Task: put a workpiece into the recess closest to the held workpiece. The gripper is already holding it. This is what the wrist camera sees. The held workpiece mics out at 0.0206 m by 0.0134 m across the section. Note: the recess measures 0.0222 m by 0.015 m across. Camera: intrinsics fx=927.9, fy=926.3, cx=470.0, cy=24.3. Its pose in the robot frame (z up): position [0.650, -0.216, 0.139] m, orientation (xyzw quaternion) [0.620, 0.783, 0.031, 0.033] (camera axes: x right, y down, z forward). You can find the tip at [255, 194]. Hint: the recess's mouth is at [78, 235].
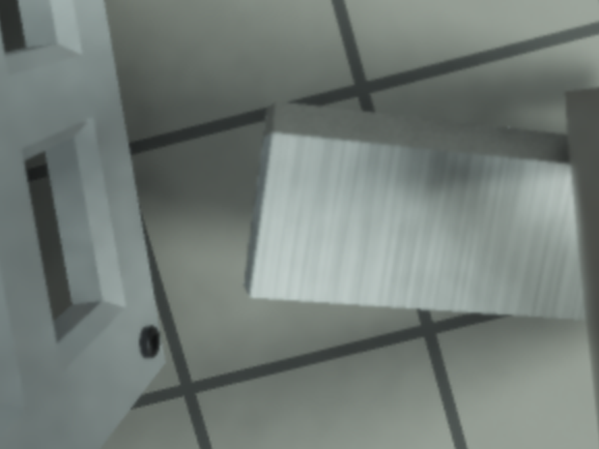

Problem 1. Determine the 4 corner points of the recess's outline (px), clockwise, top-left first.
[33, 162], [89, 134], [117, 298], [66, 348]
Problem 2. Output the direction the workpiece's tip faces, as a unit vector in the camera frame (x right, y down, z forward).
[-0.97, -0.13, -0.21]
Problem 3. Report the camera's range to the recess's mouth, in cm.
12.6 cm
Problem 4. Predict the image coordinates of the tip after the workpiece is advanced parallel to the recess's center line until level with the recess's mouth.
[82, 216]
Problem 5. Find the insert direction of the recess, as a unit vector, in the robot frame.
[0.36, -0.93, 0.00]
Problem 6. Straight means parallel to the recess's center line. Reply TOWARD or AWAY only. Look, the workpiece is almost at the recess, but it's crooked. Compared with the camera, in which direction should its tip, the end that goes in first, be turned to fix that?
AWAY
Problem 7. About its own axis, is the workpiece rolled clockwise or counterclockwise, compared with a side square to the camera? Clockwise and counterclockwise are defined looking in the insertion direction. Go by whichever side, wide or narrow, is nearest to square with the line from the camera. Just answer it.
Counterclockwise
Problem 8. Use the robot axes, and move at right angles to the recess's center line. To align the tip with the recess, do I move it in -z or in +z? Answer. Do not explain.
+z
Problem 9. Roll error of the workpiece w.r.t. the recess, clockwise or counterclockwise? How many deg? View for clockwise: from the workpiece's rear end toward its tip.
6.1° counterclockwise
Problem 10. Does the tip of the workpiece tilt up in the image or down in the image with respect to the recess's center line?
Up
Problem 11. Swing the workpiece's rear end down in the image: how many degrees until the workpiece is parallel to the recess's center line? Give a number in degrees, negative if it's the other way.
-12.6
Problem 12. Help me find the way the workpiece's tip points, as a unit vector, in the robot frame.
[0.08, -0.97, 0.21]
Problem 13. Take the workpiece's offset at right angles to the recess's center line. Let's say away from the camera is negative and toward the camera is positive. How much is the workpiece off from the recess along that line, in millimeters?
-1.5 mm
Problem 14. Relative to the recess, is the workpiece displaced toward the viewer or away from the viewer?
Away from the viewer
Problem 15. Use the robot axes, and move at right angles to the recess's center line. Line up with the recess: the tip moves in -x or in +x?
+x
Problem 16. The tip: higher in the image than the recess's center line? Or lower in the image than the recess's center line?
Higher
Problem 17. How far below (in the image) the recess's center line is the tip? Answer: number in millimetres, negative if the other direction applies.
-2.2
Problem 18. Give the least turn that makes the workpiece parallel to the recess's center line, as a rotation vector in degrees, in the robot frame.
[12, 4, 16]
